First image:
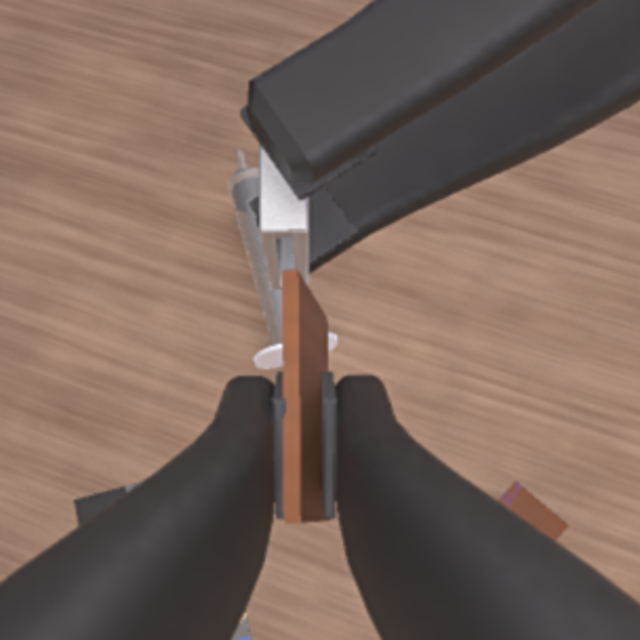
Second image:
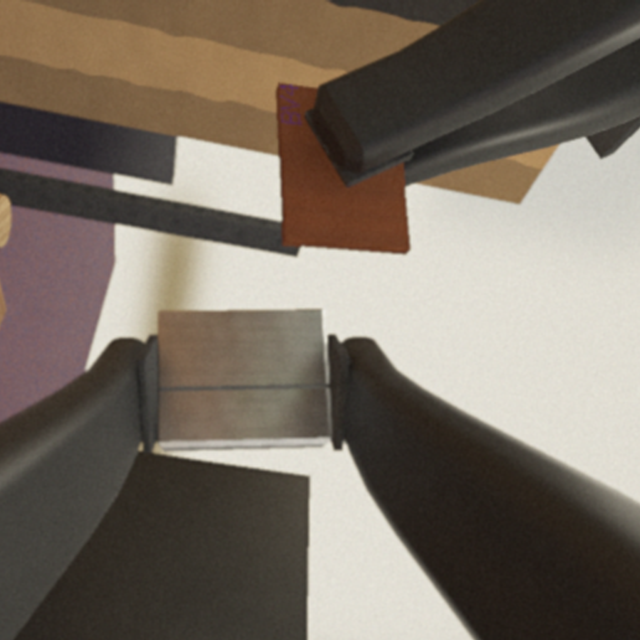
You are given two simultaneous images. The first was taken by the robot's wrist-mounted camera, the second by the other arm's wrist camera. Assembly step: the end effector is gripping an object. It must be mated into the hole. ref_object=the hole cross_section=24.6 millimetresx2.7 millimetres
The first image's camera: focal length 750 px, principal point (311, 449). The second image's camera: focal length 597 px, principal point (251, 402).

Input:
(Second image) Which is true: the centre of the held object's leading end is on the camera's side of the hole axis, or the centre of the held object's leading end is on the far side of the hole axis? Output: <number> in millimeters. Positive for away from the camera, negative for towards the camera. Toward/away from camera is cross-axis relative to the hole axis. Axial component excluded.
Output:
-1
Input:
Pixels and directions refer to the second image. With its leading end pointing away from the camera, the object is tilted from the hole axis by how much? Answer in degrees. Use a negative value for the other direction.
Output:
0
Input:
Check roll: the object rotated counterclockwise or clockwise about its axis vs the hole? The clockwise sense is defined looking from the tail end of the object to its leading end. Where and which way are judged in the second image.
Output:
counterclockwise
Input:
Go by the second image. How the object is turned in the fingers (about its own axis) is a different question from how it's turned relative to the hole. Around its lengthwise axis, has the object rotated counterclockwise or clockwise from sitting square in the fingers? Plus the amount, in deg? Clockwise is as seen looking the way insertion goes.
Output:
10° counterclockwise
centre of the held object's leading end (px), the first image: (307, 296)
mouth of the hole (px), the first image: (286, 264)
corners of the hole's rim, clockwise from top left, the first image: (275, 237), (293, 237), (296, 286), (281, 286)
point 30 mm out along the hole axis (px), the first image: (288, 440)
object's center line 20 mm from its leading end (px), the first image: (308, 436)
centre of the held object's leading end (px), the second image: (347, 248)
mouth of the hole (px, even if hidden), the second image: (240, 315)
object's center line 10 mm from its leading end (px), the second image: (344, 198)
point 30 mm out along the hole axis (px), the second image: (236, 166)
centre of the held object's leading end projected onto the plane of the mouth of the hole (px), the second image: (351, 307)
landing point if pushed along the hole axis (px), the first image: (306, 218)
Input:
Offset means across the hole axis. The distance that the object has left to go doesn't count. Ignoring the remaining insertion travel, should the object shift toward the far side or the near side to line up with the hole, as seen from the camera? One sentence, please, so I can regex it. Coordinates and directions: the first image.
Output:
It should shift toward the far side.
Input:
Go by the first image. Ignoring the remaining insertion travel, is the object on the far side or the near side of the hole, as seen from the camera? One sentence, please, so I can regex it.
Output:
It is on the near side.
